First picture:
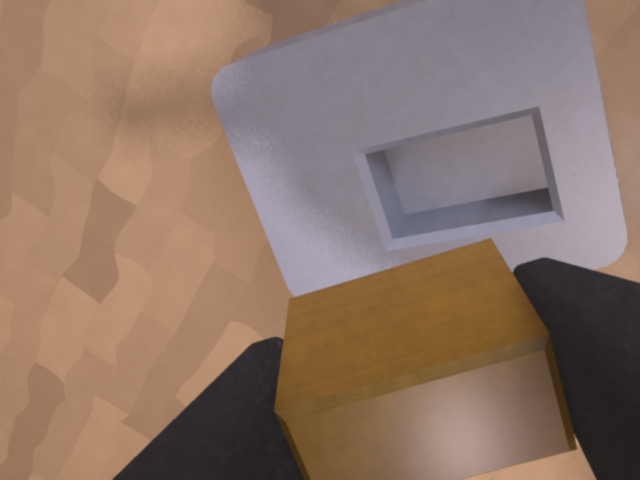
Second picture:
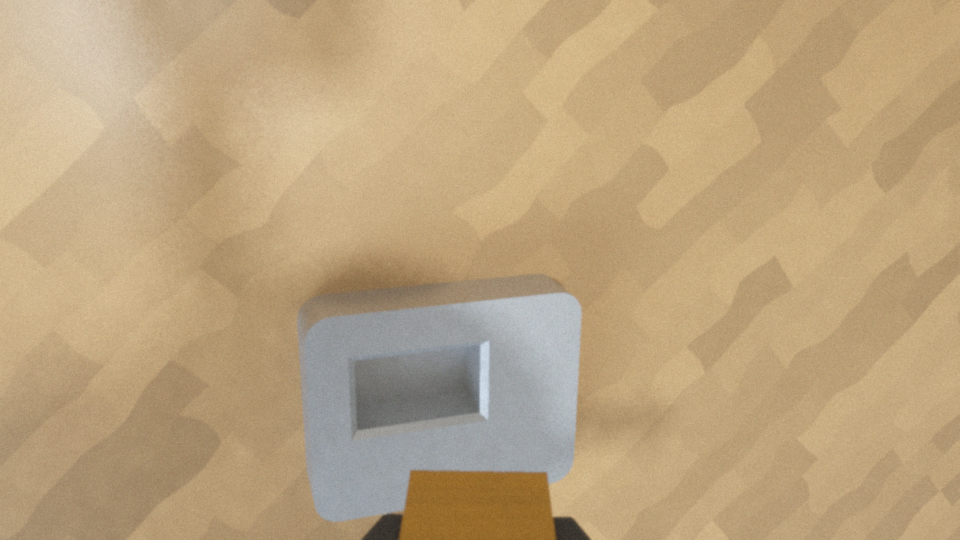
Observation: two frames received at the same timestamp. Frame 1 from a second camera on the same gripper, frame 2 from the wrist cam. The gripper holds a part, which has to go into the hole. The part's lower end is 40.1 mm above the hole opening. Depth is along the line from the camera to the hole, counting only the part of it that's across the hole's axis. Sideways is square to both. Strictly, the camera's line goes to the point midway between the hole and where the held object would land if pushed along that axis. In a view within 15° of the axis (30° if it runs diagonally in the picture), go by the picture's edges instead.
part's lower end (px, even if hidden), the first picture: x=402, y=310
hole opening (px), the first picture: x=455, y=185
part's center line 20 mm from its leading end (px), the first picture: x=425, y=419
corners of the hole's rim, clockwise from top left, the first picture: x=362, y=157, x=531, y=117, x=553, y=214, x=390, y=242
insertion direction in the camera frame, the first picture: [0.31, -0.45, 0.84]
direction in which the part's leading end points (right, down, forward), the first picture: [0.01, -0.37, 0.93]
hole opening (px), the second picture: x=421, y=390
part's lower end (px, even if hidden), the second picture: x=478, y=498
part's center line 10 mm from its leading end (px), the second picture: x=477, y=534
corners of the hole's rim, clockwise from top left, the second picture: x=355, y=363, x=482, y=347, x=481, y=415, x=358, y=433
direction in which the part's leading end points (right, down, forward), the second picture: [0.01, -0.32, 0.95]
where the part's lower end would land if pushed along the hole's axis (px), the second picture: x=420, y=395
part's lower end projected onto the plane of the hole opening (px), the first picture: x=453, y=178
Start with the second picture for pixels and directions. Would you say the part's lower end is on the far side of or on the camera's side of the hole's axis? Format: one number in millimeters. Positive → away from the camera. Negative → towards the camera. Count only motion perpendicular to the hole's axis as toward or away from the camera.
1.1
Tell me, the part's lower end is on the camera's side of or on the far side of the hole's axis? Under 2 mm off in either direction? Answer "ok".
ok
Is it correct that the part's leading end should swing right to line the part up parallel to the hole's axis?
no
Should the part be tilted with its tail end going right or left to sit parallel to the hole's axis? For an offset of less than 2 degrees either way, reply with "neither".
right
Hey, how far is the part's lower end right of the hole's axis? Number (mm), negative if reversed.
-0.6
